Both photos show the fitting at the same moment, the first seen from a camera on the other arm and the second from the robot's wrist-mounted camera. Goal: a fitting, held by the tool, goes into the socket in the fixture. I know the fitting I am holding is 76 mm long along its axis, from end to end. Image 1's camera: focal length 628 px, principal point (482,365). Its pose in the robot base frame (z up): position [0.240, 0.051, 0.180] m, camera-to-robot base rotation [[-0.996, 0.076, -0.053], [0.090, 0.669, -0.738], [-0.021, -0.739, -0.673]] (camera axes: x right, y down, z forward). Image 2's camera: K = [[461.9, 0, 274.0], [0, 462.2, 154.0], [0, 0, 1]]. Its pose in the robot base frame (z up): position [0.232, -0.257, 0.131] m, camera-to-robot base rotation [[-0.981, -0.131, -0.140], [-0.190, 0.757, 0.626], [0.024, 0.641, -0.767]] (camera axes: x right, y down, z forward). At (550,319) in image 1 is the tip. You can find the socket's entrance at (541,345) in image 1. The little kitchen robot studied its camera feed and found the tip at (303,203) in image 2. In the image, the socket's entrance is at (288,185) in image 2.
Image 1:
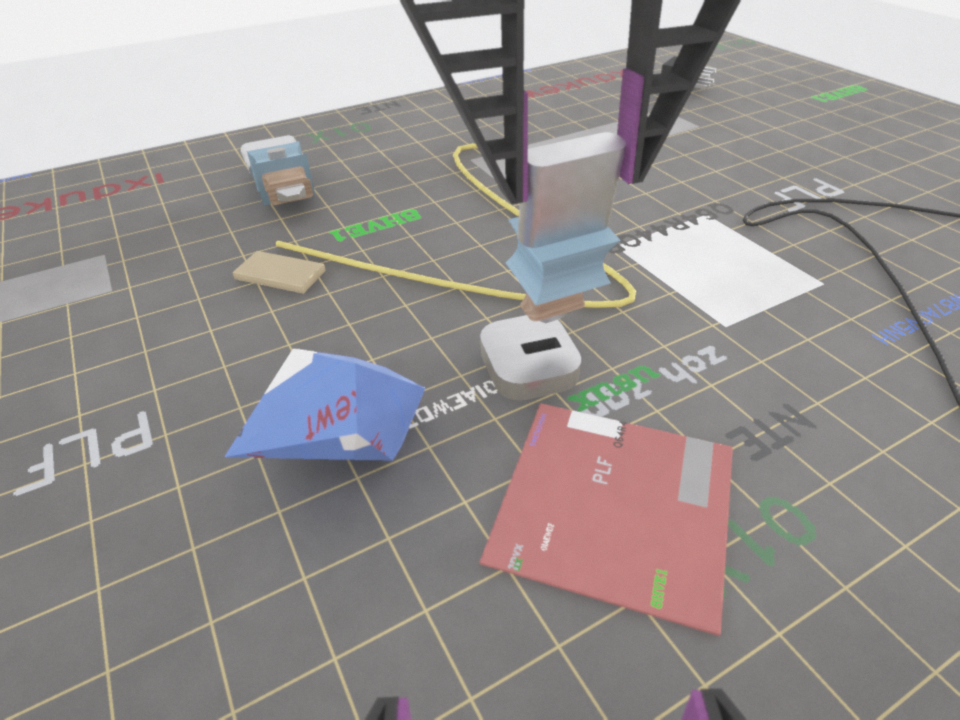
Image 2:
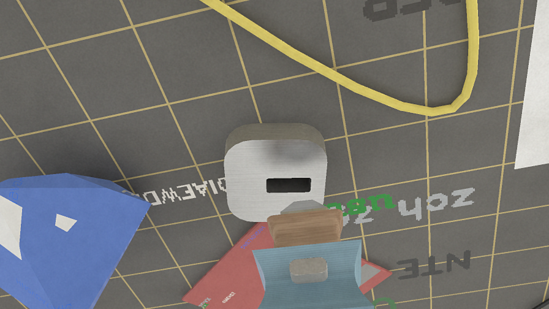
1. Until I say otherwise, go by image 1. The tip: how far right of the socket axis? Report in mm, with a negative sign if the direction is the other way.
3.3
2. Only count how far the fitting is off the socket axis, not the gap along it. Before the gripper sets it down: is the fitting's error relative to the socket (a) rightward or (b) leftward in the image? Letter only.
a
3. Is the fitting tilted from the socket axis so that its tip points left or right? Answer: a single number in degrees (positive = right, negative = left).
-3
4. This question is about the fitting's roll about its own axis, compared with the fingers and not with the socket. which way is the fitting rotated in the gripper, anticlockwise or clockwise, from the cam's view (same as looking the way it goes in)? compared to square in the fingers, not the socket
anticlockwise
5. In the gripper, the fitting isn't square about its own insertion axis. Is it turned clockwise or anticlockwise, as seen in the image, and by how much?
anticlockwise, 7°
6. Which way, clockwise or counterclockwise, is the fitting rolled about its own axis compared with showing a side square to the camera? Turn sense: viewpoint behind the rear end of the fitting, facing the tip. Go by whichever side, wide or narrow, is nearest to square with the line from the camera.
counterclockwise
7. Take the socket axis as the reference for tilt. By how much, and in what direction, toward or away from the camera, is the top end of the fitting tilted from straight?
6° toward the camera
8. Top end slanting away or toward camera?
toward
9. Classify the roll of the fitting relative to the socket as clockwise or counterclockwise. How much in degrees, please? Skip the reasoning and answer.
8 degrees counterclockwise
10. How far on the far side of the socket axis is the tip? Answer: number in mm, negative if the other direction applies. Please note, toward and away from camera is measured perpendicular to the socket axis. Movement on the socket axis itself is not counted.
3.8
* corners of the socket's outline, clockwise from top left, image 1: (519,344), (556,336), (562,347), (525,355)
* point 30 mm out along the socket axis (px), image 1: (544,286)
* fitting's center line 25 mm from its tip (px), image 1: (557,271)
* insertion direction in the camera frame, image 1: [0.02, 0.74, 0.67]
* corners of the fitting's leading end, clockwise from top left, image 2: (293,201), (313,199), (313,204), (294,206)
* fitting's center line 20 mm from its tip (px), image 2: (308,254)
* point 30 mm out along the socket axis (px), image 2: (293,251)
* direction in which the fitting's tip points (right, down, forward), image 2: [-0.03, -0.73, 0.69]
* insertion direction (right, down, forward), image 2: [-0.02, -0.64, 0.77]
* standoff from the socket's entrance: 11.2 mm
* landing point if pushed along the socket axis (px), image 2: (301,180)
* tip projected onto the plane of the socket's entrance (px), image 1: (549,340)
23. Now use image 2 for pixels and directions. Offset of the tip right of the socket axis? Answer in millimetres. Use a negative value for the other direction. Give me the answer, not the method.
4.7
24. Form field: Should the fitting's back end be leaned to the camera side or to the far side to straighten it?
The back end should be leaned 7° to the camera side.
